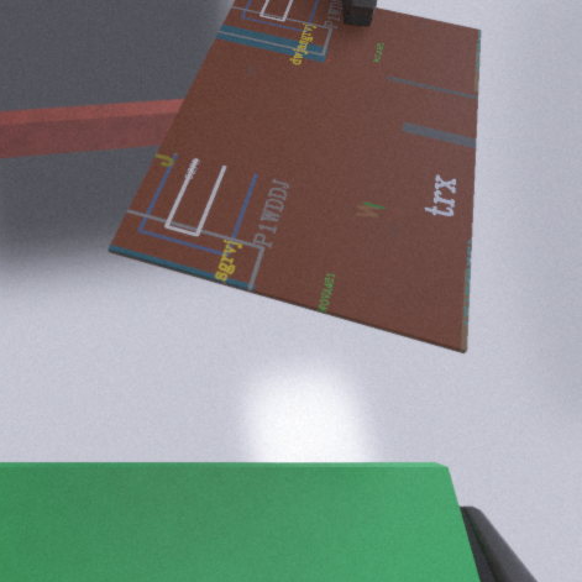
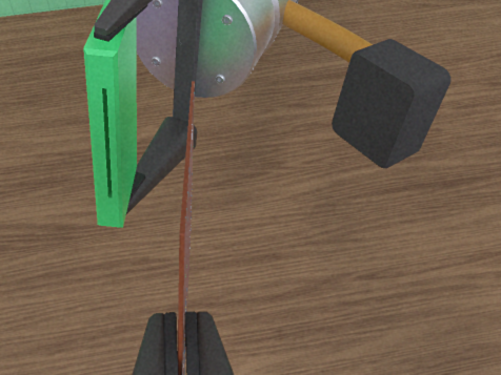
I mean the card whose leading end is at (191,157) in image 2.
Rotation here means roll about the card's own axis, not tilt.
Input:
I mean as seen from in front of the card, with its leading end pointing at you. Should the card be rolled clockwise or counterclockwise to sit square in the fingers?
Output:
clockwise

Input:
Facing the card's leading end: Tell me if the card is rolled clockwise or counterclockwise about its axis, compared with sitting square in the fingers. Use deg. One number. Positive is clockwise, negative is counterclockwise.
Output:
-2
